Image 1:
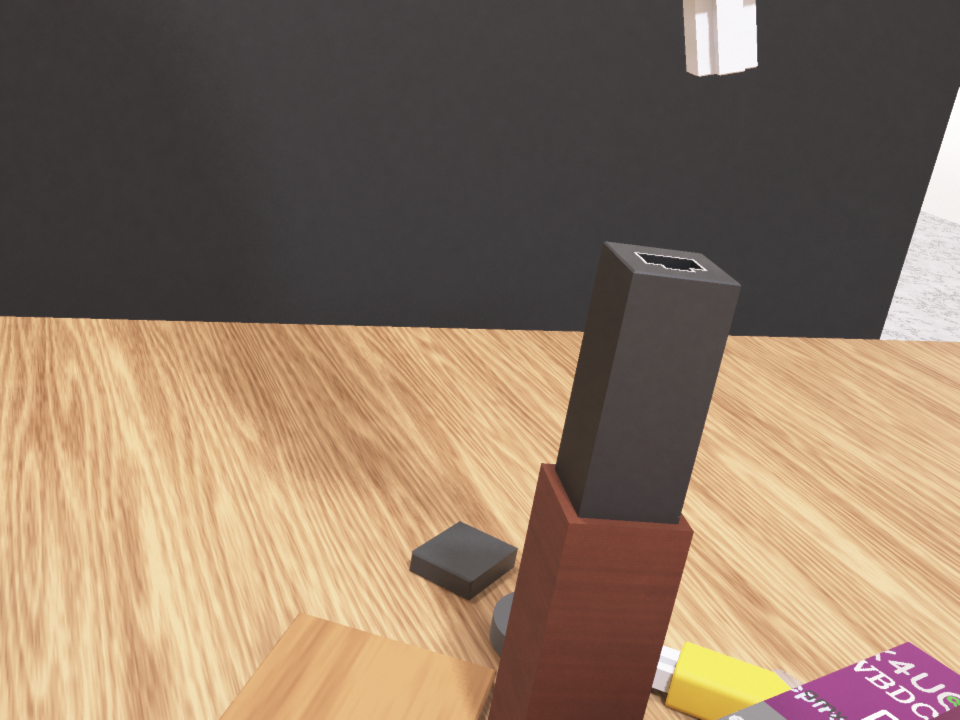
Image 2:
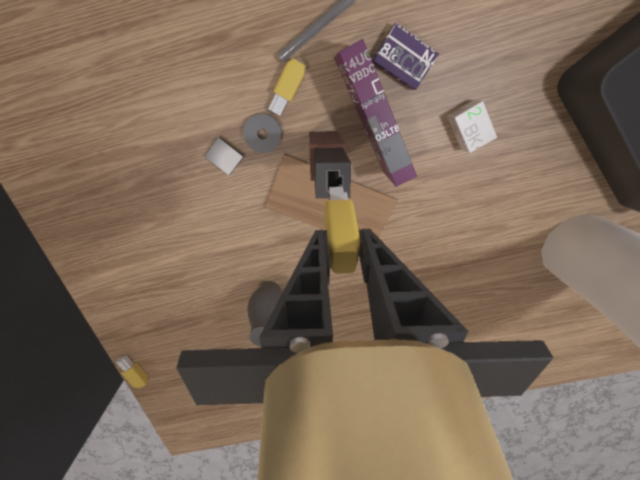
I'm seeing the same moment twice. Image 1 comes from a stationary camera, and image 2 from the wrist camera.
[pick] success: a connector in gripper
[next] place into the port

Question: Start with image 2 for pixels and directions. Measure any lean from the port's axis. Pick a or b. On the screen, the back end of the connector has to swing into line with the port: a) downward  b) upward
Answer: b
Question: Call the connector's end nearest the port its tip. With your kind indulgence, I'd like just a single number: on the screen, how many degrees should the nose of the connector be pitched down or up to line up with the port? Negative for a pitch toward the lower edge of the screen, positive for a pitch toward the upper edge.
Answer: -17.3°
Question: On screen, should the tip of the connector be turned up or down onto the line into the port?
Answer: down
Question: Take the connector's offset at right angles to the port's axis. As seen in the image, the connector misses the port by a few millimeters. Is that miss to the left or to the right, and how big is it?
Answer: To the left, 1.5 mm
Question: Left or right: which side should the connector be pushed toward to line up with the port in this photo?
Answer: right
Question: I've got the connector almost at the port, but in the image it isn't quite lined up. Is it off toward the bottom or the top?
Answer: top
